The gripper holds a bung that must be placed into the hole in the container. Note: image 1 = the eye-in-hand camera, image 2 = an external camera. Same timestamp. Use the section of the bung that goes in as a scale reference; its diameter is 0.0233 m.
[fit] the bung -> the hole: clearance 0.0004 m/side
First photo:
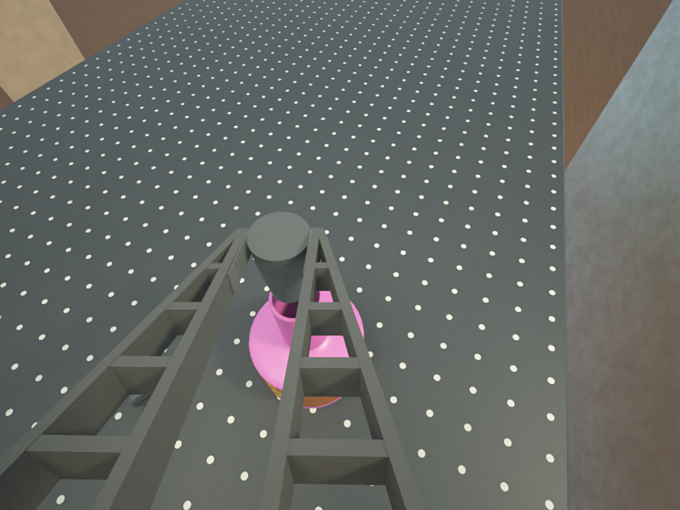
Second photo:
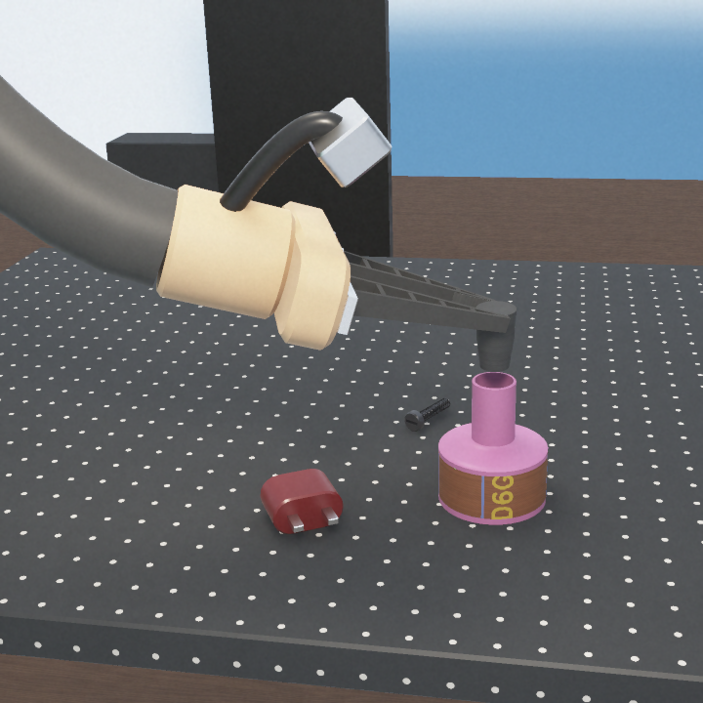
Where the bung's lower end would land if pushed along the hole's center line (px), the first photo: x=293, y=295

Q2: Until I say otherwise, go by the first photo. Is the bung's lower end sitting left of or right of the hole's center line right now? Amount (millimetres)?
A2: Left, 1.2 mm

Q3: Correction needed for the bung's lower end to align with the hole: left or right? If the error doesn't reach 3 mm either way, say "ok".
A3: ok

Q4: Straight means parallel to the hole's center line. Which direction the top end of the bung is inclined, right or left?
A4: It is inclined to the right.

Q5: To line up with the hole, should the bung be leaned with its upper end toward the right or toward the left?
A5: Its upper end should be leaned toward the left.
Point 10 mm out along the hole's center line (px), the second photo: x=494, y=365
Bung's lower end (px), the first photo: x=290, y=286
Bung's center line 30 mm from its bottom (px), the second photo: x=495, y=321
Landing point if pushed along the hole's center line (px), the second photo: x=494, y=379
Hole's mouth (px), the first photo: x=295, y=296
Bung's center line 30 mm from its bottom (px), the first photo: x=281, y=248
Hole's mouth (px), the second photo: x=494, y=380
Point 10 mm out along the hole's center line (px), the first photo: x=293, y=286
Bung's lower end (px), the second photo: x=494, y=365

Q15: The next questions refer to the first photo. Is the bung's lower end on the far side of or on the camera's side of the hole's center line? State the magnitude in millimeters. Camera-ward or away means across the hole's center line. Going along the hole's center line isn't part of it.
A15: Far side, 0.9 mm

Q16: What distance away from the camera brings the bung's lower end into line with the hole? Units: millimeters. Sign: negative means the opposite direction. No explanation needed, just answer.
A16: -0.9
